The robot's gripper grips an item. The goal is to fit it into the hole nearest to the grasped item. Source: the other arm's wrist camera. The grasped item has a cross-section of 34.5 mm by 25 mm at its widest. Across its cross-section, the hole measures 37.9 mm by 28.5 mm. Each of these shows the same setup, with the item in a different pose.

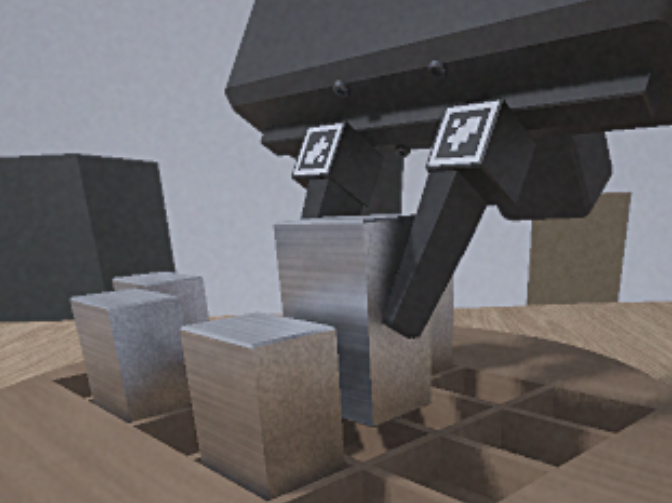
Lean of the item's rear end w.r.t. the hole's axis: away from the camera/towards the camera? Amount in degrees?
0.7 deg away

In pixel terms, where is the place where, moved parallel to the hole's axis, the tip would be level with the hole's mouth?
(362, 435)

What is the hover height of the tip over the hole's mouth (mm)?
10

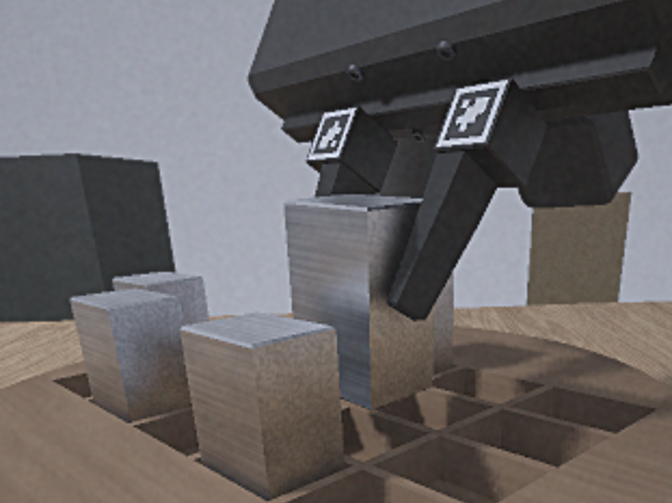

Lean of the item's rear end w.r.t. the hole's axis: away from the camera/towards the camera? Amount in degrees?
4.0 deg towards

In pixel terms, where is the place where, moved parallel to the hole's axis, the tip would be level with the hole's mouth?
(365, 427)

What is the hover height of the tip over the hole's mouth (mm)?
14

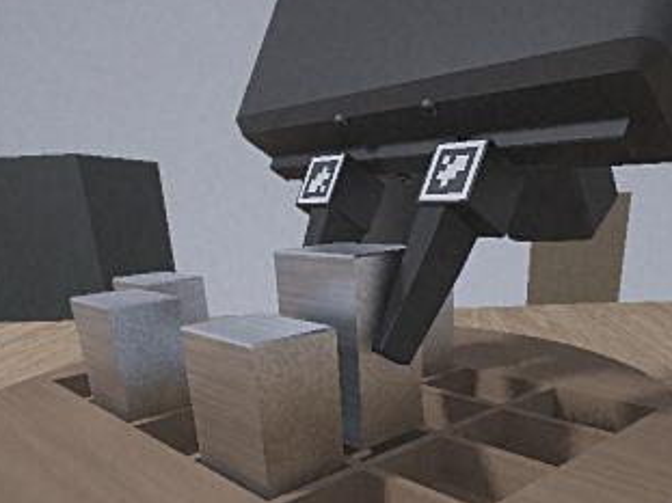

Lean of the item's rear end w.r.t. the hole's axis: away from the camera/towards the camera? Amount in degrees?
0.0 deg

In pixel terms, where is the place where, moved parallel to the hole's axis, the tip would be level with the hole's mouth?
(355, 431)

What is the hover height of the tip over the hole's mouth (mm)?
2

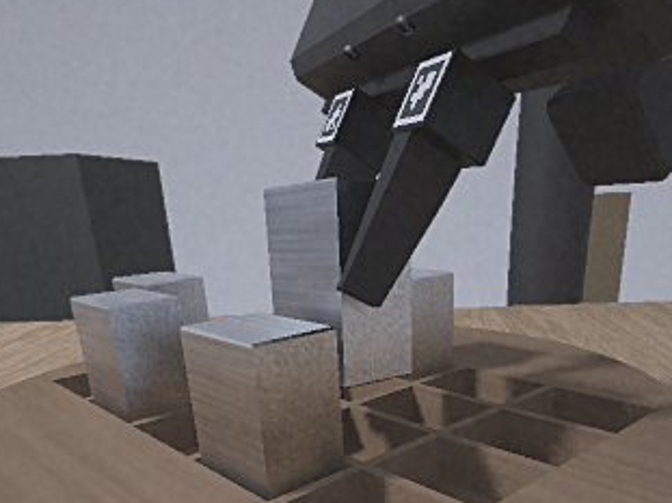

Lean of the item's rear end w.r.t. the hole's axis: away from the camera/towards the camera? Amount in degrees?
3.8 deg away

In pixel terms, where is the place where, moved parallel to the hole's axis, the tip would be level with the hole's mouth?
(346, 429)

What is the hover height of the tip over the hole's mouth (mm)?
18

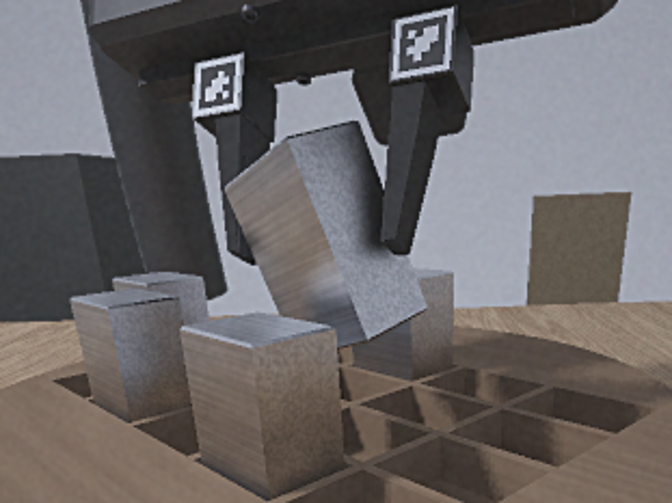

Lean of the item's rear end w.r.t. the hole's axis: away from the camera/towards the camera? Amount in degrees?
6.1 deg away

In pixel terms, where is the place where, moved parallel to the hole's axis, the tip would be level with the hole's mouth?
(365, 428)

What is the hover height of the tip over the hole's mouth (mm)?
30
